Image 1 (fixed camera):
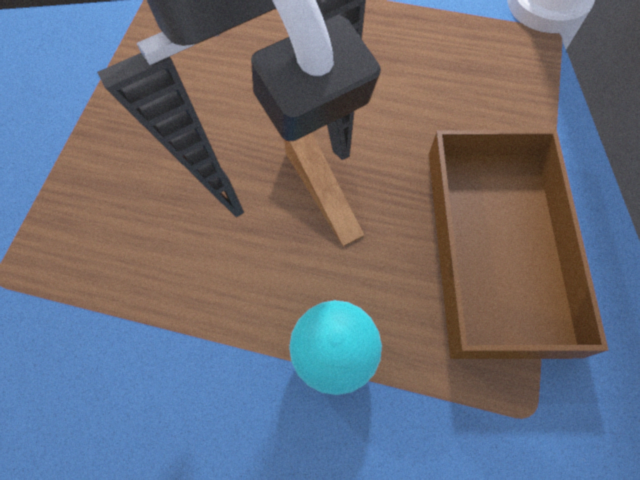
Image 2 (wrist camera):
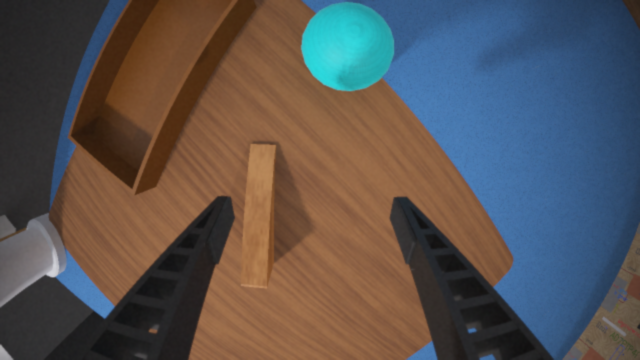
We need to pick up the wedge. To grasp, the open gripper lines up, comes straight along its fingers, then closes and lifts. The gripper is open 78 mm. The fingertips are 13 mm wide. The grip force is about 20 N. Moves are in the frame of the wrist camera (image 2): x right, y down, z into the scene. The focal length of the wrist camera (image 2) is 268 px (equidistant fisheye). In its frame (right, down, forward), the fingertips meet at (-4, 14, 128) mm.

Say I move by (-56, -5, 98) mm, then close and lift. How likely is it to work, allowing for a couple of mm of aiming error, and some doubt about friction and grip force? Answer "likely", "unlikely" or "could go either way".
likely

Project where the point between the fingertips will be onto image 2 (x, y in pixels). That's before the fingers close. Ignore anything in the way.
(251, 189)

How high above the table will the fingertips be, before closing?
11 mm
